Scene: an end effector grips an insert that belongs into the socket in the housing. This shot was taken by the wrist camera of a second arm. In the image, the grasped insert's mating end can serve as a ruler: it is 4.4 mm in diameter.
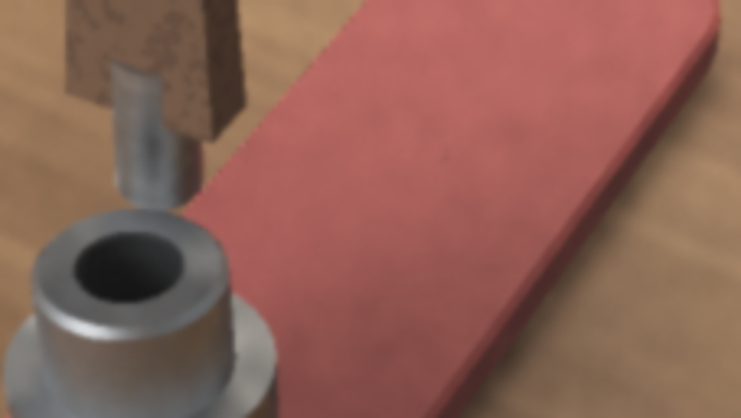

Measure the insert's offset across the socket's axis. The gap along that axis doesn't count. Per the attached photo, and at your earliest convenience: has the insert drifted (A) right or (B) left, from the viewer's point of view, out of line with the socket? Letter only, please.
A
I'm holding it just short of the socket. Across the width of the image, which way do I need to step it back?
To the left.
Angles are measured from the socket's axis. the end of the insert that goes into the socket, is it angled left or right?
left
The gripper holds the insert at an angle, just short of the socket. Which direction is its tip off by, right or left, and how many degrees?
Left, 2 degrees
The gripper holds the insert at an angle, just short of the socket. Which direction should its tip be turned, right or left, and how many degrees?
Right, 2 degrees
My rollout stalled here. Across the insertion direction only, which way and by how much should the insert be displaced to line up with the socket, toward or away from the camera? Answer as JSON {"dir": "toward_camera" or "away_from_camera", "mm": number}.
{"dir": "toward_camera", "mm": 5.9}
